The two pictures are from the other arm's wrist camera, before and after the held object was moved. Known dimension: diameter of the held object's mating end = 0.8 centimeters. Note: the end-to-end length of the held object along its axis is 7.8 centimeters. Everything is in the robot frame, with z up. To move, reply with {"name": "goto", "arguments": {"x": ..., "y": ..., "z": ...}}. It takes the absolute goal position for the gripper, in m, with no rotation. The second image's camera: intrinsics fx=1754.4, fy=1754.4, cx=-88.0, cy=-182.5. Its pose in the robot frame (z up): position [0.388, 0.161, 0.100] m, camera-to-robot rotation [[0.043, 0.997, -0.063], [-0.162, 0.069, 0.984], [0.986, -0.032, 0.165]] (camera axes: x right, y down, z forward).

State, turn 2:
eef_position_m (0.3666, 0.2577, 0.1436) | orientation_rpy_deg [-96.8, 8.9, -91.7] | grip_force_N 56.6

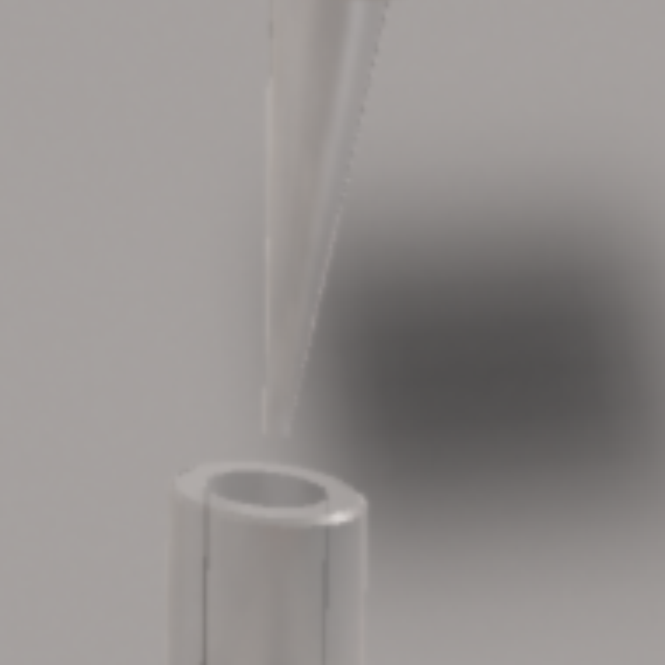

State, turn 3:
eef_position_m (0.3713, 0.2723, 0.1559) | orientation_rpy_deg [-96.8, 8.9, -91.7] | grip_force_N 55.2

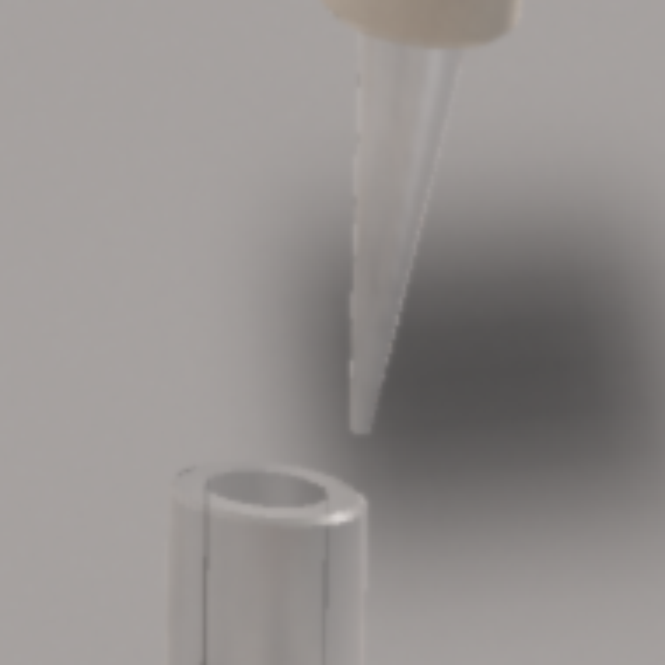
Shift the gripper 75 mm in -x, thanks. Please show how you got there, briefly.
Now at (0.3713, 0.2723, 0.1559)
Move by (-0.0750, 0.0000, 0.0000)
x: 0.3713 - 0.0750 = 0.2963
y: 0.2723 + 0.0000 = 0.2723
z: 0.1559 + 0.0000 = 0.1559
Final answer: {"name": "goto", "arguments": {"x": 0.2963, "y": 0.2723, "z": 0.1559}}
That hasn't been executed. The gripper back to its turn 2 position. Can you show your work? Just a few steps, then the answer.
Now at (0.3713, 0.2723, 0.1559)
Move by (-0.0047, -0.0146, -0.0123)
x: 0.3713 - 0.0047 = 0.3666
y: 0.2723 - 0.0146 = 0.2577
z: 0.1559 - 0.0123 = 0.1436
Final answer: {"name": "goto", "arguments": {"x": 0.3666, "y": 0.2577, "z": 0.1436}}
